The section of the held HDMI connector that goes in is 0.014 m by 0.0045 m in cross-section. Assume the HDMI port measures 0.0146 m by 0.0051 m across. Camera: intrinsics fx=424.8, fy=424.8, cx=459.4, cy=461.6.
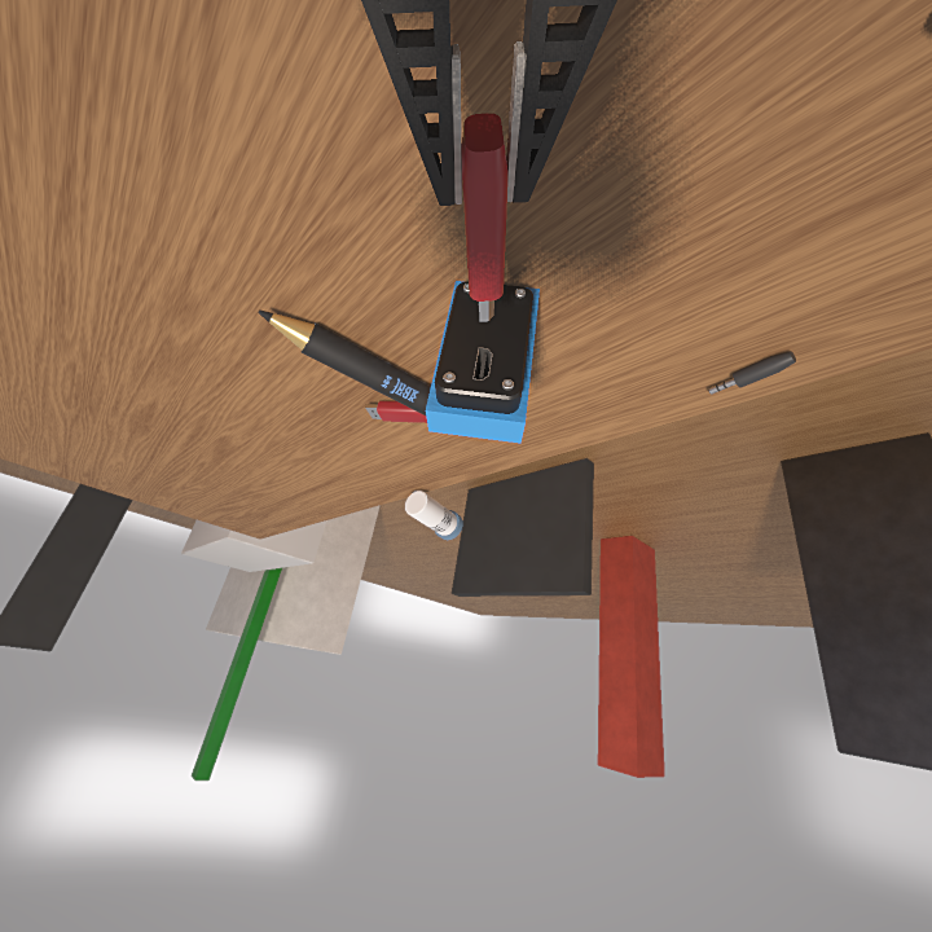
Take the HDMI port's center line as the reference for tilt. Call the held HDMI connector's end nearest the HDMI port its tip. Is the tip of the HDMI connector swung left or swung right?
It's swung right.

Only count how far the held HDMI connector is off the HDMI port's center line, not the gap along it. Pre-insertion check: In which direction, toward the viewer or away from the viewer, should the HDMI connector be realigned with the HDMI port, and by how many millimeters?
Away from the viewer, 2 mm

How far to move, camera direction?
2 mm away from the camera.

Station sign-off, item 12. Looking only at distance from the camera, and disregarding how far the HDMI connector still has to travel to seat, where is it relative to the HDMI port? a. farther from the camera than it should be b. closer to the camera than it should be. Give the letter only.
b

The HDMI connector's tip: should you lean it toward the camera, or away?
toward

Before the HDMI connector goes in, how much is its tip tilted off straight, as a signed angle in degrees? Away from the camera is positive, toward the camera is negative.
+4°

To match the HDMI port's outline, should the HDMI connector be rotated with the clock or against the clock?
with

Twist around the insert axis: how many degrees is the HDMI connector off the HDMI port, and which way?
11°, counterclockwise

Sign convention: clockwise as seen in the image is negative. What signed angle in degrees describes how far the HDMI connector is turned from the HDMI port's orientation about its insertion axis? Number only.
11
